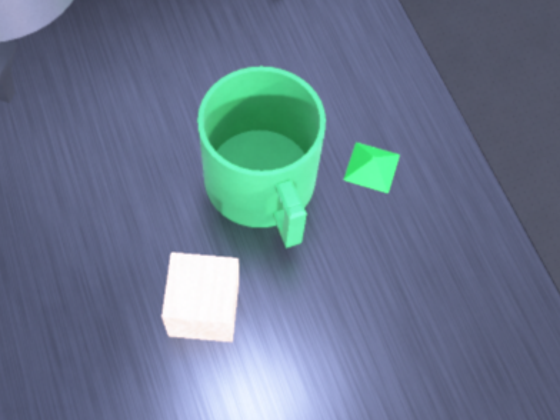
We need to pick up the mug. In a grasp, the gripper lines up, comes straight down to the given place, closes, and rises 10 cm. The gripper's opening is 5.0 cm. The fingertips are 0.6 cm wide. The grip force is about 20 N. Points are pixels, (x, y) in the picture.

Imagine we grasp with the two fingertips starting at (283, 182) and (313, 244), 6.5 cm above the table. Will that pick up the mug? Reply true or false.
false
